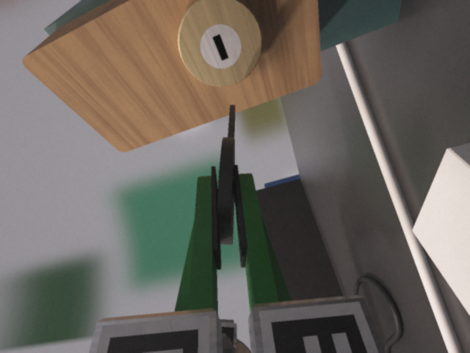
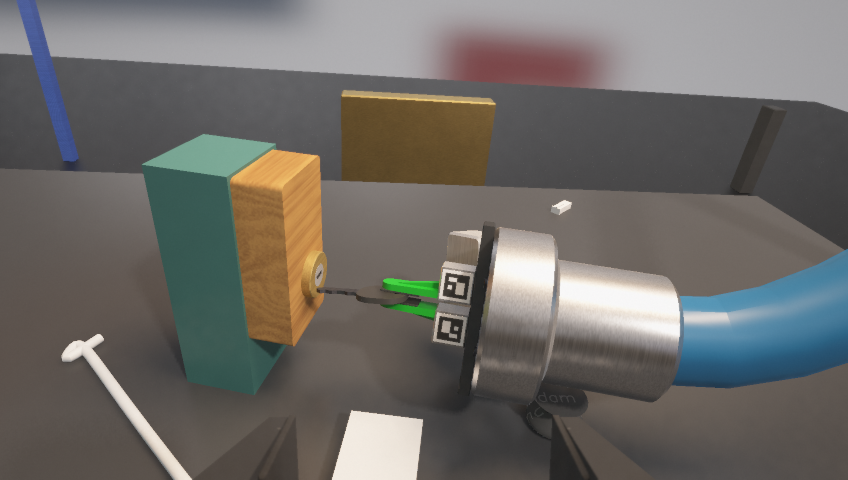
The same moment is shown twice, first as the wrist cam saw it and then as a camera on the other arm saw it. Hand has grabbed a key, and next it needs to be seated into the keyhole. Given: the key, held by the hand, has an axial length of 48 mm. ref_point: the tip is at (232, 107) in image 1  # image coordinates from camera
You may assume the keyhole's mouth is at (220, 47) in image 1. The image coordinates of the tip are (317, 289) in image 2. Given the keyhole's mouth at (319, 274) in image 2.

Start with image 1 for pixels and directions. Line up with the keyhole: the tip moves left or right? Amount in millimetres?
1.7 mm left
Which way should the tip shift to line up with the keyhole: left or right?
left
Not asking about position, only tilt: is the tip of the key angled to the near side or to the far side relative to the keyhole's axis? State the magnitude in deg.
2° to the near side
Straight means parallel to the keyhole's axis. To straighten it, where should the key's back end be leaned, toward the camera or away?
It should be leaned toward the camera.
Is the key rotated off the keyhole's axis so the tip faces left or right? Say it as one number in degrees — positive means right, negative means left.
6
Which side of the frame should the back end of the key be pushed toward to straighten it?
Right
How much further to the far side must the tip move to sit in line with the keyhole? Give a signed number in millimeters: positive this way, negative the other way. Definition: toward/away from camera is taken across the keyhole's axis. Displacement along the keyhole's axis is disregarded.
-18.0
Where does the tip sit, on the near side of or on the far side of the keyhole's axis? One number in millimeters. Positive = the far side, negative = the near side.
18.0
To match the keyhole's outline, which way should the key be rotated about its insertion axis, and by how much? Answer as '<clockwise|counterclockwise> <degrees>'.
counterclockwise 20
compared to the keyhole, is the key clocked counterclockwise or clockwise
clockwise
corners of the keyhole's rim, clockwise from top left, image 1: (212, 37), (219, 33), (228, 57), (221, 60)
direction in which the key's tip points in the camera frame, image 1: [0.03, -0.80, 0.60]
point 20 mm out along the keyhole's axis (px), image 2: (353, 280)
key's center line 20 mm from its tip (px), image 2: (353, 292)
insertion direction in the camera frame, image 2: [-0.98, -0.15, 0.12]
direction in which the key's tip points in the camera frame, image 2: [-0.98, -0.05, 0.18]
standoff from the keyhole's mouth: 5.8 mm
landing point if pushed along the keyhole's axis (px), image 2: (306, 287)
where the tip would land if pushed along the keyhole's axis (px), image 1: (231, 98)
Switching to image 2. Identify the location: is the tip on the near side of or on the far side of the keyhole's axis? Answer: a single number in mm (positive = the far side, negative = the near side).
-16.2
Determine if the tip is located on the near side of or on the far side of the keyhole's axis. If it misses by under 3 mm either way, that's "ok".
near side
